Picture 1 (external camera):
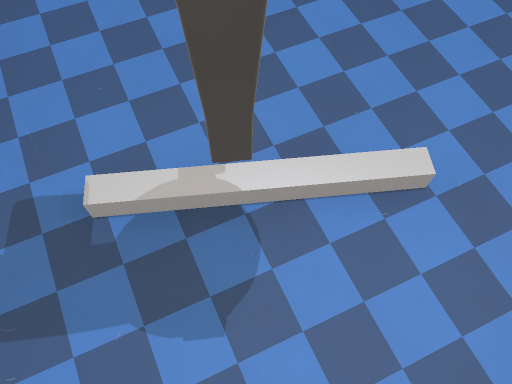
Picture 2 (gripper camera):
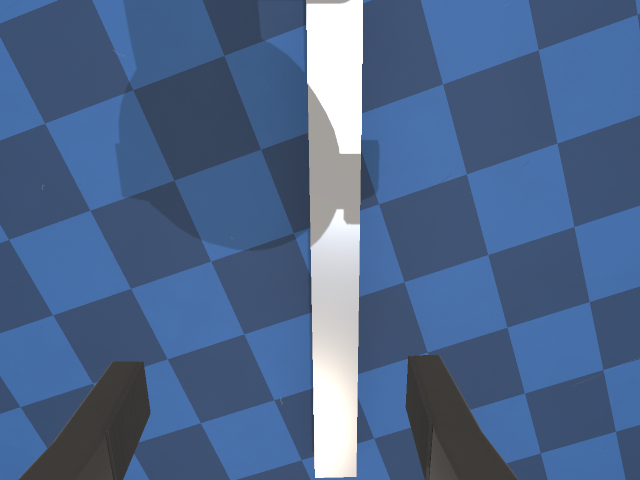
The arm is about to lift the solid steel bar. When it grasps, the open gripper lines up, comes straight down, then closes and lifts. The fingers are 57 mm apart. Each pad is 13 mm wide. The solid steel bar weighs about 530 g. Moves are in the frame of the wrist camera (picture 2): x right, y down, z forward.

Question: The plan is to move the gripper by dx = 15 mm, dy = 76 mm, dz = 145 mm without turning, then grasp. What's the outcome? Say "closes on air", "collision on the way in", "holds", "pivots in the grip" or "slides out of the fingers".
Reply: pivots in the grip
